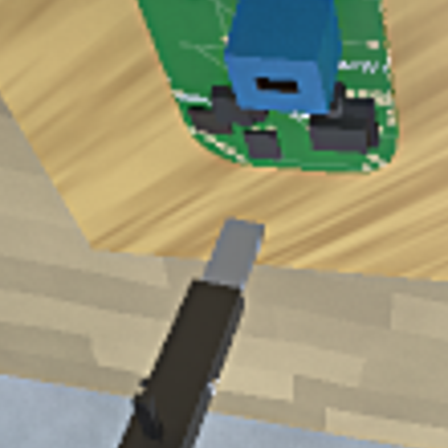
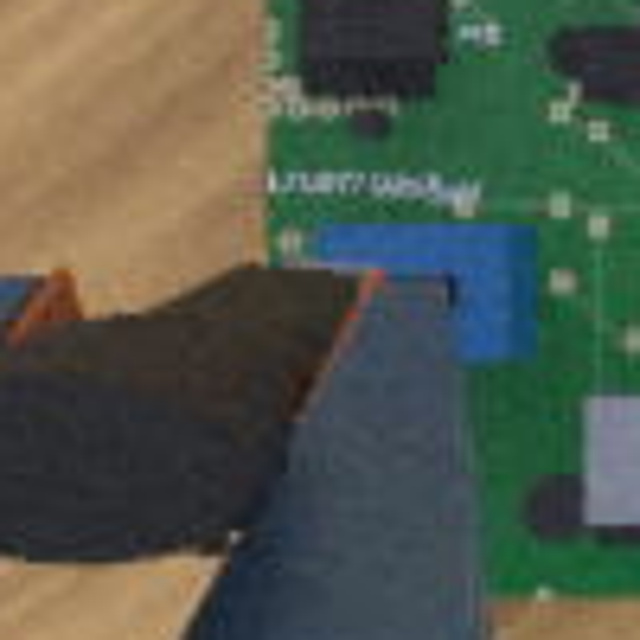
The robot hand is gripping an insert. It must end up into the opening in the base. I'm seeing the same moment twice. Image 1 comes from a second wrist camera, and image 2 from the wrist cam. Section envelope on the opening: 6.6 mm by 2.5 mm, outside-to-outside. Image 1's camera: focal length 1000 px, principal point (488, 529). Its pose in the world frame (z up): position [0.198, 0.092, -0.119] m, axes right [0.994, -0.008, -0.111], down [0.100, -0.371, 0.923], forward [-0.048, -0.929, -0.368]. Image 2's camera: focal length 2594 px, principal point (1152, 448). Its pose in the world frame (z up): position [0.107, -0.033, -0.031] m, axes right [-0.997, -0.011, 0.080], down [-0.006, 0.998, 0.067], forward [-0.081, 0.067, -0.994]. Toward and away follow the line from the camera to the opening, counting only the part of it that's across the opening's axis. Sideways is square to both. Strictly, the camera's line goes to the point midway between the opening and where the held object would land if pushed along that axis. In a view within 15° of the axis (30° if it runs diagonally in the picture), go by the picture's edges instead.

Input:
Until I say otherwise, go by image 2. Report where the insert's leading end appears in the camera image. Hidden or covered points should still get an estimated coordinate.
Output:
(333, 274)
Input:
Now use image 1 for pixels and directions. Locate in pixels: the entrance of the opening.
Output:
(276, 85)
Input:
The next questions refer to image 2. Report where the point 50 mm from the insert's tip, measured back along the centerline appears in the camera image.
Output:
(174, 390)
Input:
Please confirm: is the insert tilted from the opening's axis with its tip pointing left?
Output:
yes
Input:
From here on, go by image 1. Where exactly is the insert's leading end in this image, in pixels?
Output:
(246, 224)
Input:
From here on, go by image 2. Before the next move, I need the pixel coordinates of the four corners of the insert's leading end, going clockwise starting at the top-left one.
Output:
(289, 258), (378, 265), (377, 291), (288, 284)
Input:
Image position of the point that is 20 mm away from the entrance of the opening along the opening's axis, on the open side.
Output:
(355, 294)
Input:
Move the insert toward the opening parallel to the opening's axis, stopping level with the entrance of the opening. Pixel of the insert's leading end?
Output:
(412, 274)
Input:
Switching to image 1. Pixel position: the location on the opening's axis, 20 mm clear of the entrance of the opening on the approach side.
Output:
(252, 184)
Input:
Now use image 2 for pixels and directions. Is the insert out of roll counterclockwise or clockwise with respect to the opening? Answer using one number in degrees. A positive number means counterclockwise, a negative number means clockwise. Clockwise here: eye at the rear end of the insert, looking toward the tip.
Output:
-5
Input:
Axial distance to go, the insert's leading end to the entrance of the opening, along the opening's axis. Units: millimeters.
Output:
26.4 mm
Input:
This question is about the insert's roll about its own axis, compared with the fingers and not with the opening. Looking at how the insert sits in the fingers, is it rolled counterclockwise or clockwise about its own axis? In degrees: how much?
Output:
clockwise, 5°
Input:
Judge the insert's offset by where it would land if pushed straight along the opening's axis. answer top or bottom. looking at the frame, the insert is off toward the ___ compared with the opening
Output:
top
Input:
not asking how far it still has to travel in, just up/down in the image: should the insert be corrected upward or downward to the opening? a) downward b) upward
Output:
a
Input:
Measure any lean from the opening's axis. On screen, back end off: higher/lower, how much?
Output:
Lower, 7°
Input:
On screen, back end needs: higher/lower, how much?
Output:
Higher, 7°
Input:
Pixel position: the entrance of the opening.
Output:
(412, 292)
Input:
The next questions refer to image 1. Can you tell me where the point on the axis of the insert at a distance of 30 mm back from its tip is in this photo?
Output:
(183, 381)
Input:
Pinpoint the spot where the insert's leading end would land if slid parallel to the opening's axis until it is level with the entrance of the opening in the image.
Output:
(279, 92)
